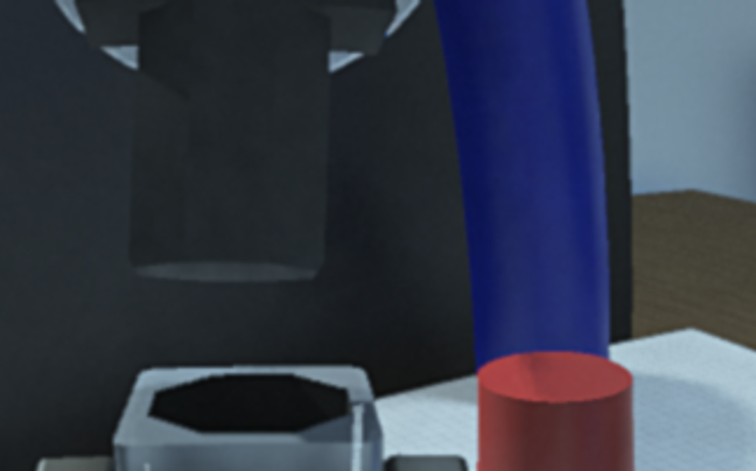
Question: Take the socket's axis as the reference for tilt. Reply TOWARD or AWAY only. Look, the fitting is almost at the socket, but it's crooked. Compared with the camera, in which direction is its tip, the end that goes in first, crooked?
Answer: TOWARD
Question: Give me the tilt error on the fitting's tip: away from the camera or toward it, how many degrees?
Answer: Toward the camera, 16.7°
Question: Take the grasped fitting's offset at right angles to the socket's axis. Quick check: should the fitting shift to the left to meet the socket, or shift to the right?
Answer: It should shift to the right.
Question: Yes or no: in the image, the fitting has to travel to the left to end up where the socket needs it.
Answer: No
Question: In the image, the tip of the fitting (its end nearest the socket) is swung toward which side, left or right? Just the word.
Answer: left
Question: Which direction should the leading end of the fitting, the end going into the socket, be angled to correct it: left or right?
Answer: right
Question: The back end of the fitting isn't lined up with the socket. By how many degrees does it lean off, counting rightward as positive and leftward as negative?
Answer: +2.3°
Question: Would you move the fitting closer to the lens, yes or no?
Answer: Yes
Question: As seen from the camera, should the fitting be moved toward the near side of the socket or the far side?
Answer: near
